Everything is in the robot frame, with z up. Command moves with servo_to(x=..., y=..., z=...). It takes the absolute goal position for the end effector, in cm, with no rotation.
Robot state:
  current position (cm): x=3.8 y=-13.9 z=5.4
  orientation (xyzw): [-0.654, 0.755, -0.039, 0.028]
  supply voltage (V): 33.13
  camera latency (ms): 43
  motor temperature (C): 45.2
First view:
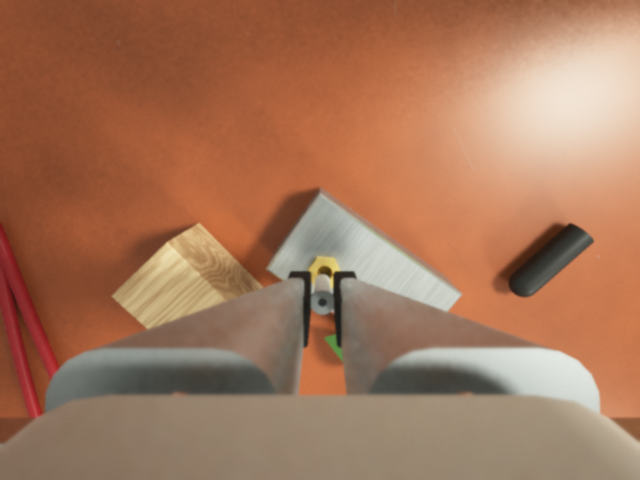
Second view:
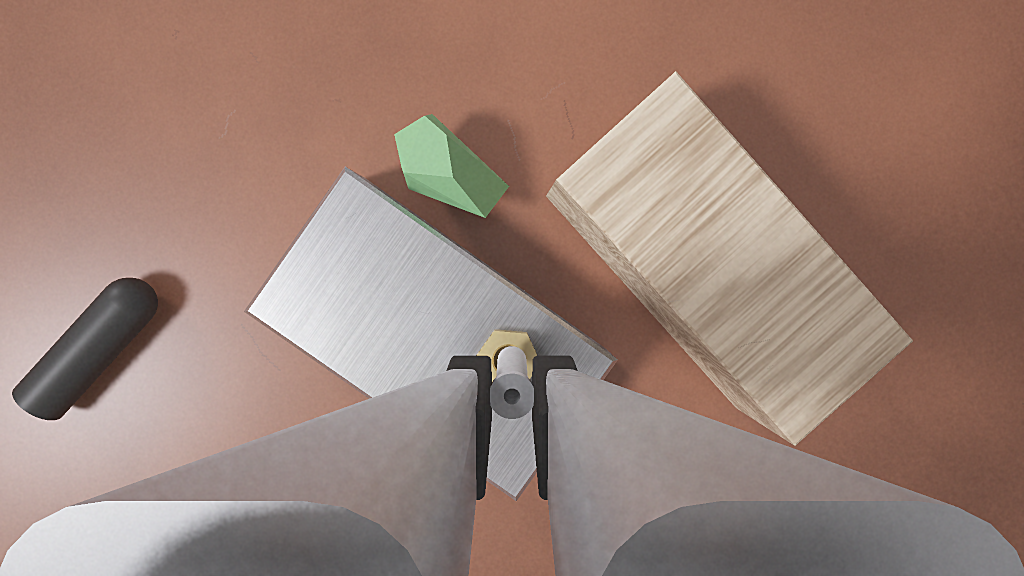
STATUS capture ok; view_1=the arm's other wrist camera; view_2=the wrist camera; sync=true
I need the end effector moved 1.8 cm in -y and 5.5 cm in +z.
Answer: servo_to(x=3.8, y=-15.7, z=10.9)
